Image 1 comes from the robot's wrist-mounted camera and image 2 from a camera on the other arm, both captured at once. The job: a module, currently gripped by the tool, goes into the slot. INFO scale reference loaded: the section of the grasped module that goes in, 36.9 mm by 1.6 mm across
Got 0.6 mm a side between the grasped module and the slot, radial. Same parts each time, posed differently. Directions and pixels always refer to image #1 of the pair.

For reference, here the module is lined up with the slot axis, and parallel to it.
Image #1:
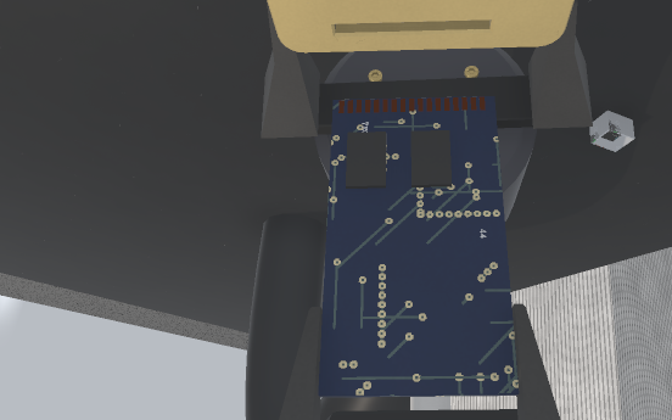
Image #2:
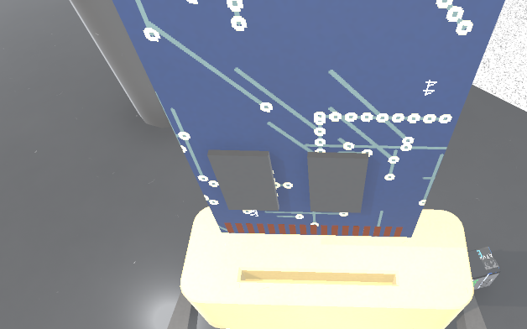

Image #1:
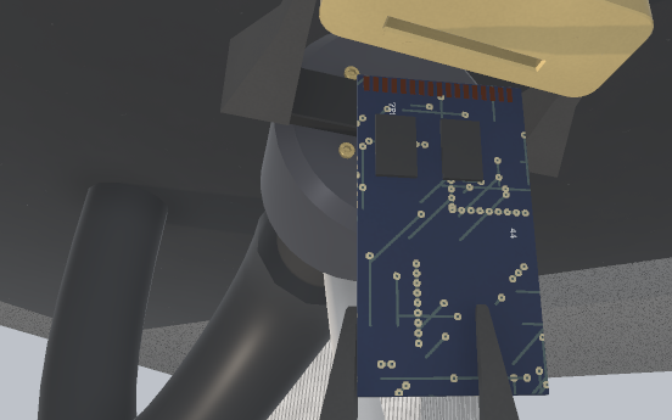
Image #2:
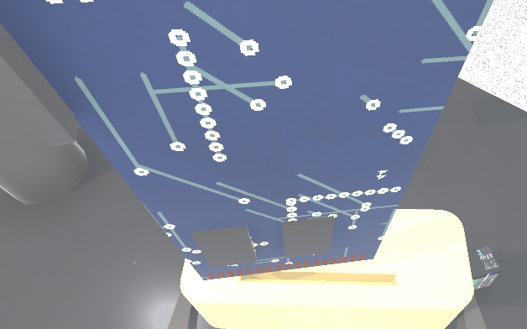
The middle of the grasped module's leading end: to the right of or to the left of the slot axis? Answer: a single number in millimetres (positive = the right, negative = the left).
-6.3
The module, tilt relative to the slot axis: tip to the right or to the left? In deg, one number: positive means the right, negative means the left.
-0.3
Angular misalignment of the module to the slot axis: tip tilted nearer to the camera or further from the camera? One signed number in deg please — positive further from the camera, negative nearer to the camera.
-6.2
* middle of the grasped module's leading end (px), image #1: (440, 83)
